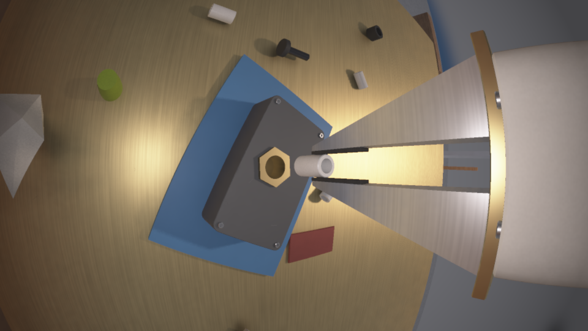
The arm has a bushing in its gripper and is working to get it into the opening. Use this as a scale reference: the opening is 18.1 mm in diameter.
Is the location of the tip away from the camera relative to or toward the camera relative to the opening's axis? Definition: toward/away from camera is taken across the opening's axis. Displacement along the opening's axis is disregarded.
Away
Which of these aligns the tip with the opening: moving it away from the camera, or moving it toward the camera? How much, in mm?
Toward, 4.7 mm
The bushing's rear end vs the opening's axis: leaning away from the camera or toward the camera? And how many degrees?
Toward, 3 degrees
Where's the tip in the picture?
(302, 166)
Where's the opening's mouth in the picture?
(275, 167)
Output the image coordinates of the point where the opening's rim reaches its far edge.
(285, 167)
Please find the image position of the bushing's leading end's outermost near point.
(294, 165)
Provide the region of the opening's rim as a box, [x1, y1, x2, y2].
[265, 155, 285, 179]
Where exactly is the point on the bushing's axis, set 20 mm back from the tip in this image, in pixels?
(322, 165)
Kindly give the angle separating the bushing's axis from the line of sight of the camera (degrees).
37 degrees
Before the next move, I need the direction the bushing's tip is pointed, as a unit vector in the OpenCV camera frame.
[-0.57, 0.00, 0.82]
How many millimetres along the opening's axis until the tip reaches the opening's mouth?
26.8 mm
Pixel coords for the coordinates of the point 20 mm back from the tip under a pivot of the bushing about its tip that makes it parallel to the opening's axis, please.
(323, 167)
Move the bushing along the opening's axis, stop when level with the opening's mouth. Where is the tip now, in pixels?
(280, 165)
